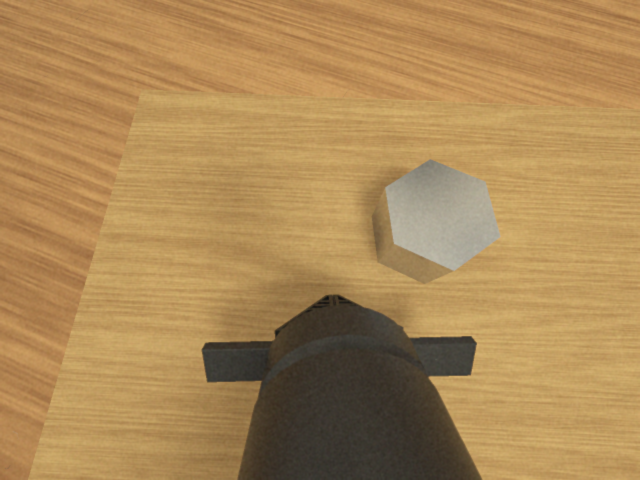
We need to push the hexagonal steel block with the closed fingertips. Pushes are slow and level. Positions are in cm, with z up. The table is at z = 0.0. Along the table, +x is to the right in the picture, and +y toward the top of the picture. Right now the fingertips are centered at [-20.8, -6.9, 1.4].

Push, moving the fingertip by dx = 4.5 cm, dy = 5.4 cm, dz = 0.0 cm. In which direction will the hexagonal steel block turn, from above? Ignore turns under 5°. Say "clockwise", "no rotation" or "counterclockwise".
clockwise

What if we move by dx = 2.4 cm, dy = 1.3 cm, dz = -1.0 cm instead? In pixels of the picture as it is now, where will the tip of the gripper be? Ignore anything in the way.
[368, 283]
